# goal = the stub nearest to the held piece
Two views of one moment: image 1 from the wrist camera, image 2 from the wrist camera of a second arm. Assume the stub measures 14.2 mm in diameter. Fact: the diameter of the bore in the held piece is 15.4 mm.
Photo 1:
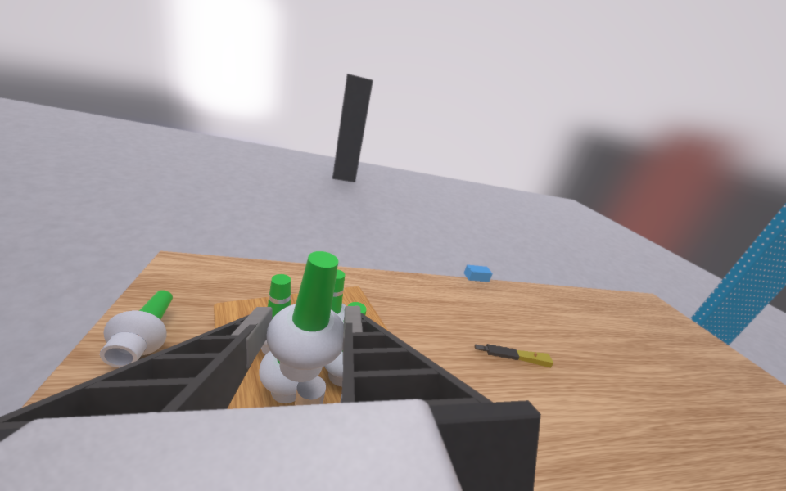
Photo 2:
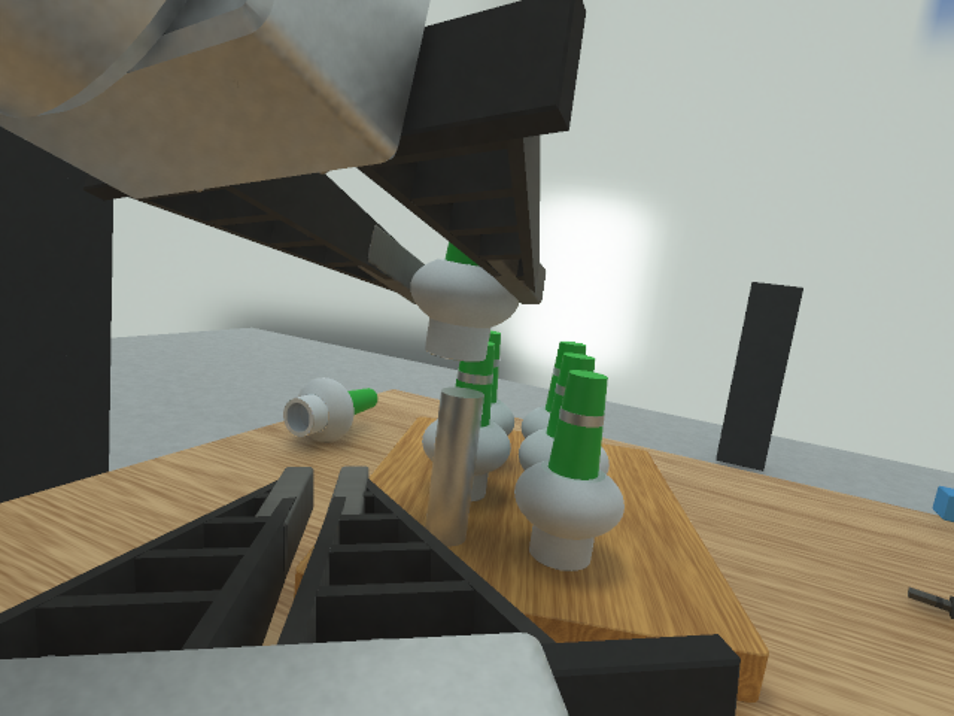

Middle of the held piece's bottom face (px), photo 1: [301, 364]
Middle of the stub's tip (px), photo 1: [311, 386]
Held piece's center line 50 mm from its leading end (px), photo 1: [318, 282]
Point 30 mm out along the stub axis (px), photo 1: [318, 343]
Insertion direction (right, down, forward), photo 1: [-0.22, 0.87, 0.44]
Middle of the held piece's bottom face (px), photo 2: [455, 354]
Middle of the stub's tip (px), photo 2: [462, 392]
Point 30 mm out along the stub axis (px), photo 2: [474, 300]
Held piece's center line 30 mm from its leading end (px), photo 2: [469, 264]
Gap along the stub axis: 11 mm
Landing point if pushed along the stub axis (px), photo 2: [451, 386]
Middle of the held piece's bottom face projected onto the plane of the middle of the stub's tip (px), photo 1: [299, 380]

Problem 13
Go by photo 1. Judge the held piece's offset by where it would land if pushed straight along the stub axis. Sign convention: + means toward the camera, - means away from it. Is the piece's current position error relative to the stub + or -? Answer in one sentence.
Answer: The error is -.

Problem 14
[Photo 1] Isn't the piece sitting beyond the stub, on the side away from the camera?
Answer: Yes

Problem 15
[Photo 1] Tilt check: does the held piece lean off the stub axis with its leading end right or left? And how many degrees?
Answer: Left, 3°

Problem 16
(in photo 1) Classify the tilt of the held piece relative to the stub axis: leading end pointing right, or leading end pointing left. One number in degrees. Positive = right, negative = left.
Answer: -3

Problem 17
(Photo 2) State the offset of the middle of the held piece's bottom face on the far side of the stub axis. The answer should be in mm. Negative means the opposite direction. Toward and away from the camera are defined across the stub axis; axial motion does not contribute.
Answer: 6

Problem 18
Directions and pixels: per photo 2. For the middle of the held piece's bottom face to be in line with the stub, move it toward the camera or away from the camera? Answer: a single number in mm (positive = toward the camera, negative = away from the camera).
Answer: 6
